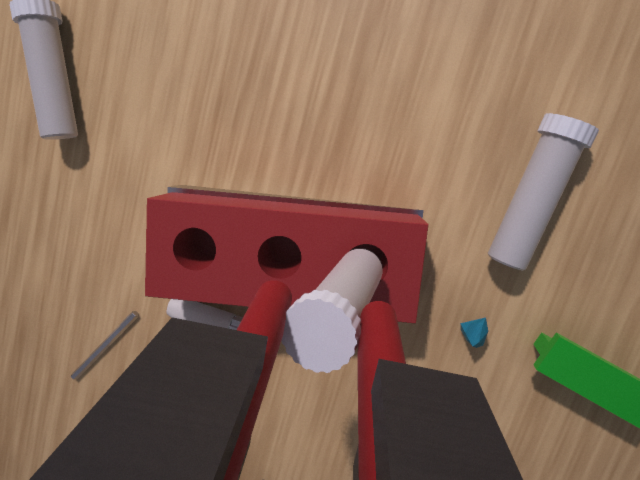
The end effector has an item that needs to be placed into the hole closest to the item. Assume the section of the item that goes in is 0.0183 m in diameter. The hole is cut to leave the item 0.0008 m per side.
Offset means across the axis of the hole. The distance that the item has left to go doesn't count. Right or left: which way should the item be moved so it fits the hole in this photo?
right
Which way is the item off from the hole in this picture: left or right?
left
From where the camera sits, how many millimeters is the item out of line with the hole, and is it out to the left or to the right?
2.4 mm, to the left
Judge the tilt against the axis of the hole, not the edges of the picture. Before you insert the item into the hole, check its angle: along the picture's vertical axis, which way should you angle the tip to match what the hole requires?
Down
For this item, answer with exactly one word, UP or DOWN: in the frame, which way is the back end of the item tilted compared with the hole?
DOWN
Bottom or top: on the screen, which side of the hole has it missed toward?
top
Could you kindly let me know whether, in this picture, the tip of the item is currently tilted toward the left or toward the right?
The tip is tilted toward the right.
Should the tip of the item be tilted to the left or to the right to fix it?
The tip should be tilted to the left.
